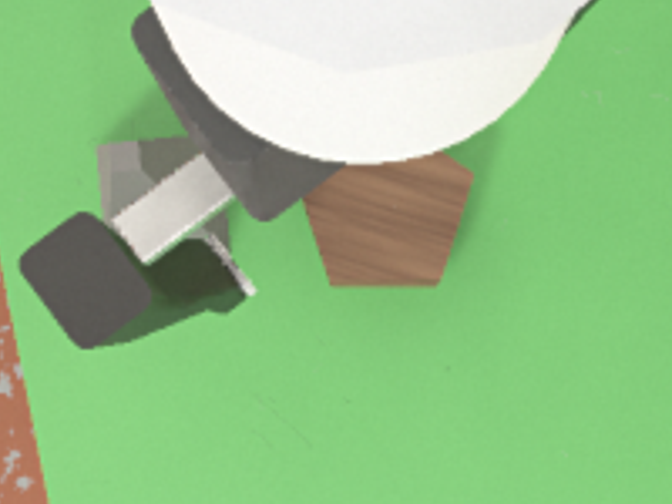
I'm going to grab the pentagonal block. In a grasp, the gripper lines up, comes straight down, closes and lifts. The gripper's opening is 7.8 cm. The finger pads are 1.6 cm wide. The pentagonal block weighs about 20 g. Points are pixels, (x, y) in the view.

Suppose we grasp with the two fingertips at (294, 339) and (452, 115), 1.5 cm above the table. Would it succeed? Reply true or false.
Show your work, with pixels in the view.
Way in: clear.
The fingers overlap it by 0.5 cm from their tips.
Width at the pads: 4.7 cm
Once gripped, the pads press on it head-on.
Weight: about 20 g
Center of mass: (384, 209), 0.2 cm horizontally from the middle of where it's gripped
The pads can hold that.
Answer: true
